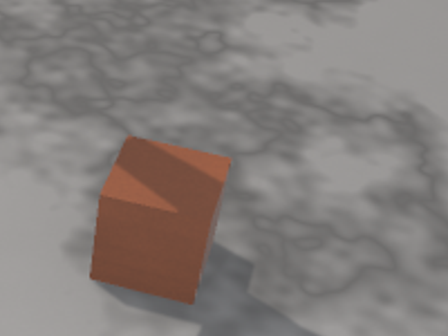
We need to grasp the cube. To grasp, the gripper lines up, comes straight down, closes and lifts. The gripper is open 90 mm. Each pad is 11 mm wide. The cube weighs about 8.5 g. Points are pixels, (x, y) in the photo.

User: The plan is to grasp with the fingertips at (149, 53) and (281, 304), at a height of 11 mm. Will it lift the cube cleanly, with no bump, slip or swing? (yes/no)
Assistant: no
